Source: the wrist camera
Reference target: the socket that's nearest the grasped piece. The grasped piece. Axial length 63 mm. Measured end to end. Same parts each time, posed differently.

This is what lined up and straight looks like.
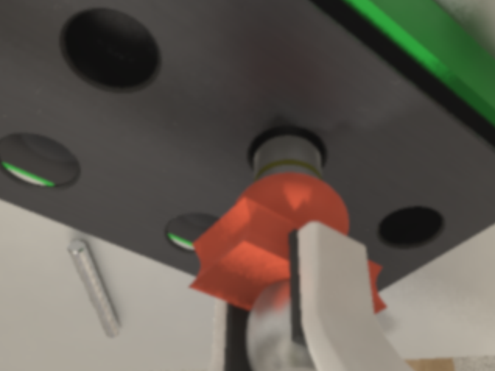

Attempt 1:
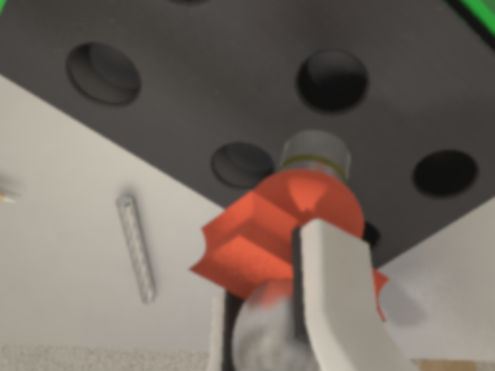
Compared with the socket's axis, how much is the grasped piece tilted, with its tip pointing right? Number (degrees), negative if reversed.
6

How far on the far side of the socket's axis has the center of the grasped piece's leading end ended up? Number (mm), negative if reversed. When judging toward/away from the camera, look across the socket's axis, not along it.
4.0
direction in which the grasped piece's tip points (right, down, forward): [0.16, -0.82, 0.54]
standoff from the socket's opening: 25.7 mm

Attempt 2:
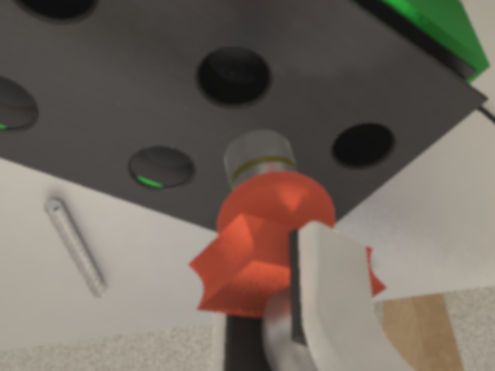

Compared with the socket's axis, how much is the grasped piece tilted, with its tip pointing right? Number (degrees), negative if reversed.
-8

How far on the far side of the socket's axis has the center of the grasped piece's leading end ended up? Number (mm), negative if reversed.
2.8
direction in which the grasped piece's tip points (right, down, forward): [-0.25, -0.84, 0.48]
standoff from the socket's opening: 25.4 mm

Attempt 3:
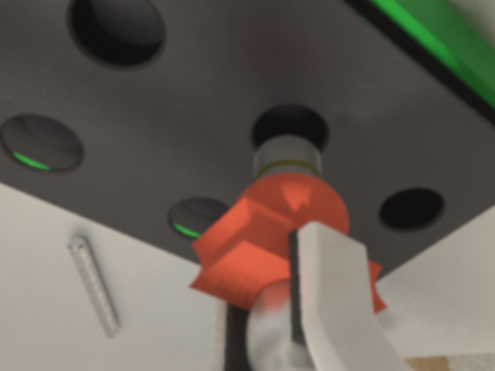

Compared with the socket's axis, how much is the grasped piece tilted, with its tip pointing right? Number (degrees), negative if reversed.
1

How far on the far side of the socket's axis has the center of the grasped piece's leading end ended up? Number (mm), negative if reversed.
2.1
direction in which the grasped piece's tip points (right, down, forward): [-0.04, -0.81, 0.59]
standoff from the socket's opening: 6.6 mm

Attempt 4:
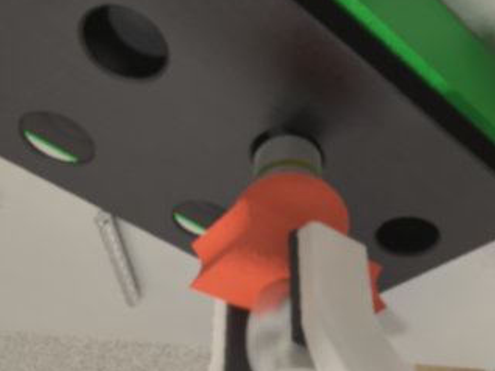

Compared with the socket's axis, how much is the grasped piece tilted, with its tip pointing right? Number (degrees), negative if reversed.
-8

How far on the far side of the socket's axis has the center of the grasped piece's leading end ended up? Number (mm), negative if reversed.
-5.0
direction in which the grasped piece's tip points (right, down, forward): [-0.04, -0.81, 0.59]
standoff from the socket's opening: 5.7 mm

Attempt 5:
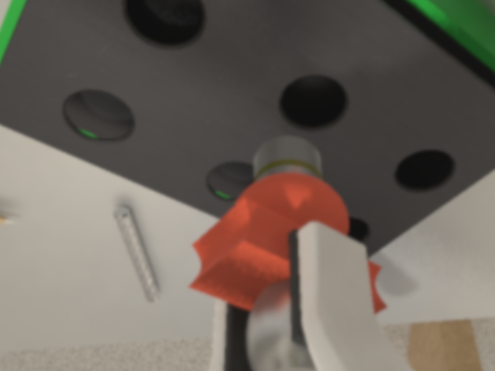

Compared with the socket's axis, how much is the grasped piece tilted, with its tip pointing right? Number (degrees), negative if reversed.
0

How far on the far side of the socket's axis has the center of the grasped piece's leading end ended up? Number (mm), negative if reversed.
-6.8
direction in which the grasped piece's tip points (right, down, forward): [-0.04, -0.81, 0.59]
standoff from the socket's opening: 29.7 mm

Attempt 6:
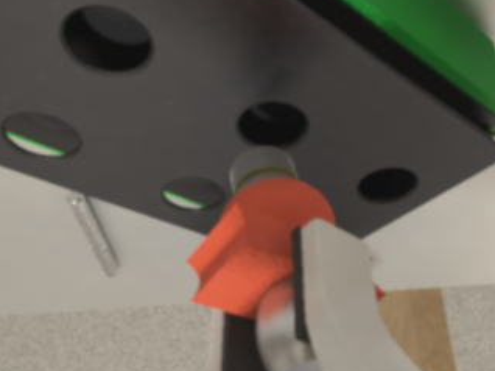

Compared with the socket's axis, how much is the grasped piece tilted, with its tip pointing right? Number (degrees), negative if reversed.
-8

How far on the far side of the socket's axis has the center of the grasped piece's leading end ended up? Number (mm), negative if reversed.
-3.6
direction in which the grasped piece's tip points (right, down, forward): [-0.21, -0.75, 0.63]
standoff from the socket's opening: 17.7 mm
